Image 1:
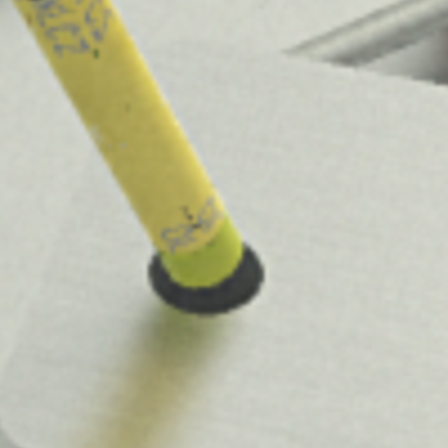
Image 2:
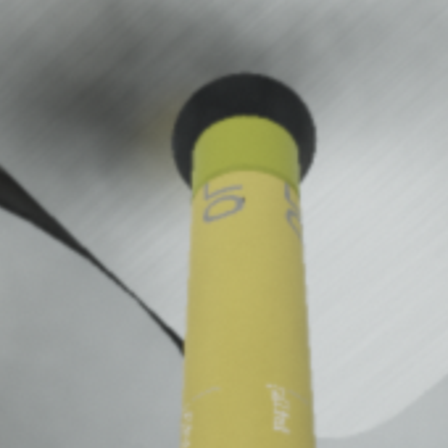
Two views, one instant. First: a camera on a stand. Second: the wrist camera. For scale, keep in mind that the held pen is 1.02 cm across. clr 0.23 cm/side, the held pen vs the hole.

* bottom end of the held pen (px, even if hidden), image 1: (206, 258)
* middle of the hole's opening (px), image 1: (205, 273)
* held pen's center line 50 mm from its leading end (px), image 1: (78, 29)
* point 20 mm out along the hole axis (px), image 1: (211, 161)
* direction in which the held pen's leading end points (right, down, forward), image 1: [0.38, 0.52, 0.77]
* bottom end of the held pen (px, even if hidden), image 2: (245, 150)
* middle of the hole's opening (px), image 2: (244, 143)
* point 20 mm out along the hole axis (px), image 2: (260, 218)
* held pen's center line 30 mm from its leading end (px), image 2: (247, 396)
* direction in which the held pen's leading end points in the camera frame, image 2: [0.01, -0.57, 0.82]
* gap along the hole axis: 3 mm
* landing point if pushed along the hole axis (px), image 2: (243, 142)
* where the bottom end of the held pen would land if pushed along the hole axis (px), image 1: (206, 272)
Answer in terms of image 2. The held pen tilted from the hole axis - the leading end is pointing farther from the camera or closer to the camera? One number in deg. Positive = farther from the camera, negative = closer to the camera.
-20
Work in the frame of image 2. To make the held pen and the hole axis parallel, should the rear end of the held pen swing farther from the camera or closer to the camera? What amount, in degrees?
closer, 20°
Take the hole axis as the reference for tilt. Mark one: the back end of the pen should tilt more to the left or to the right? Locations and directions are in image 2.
right
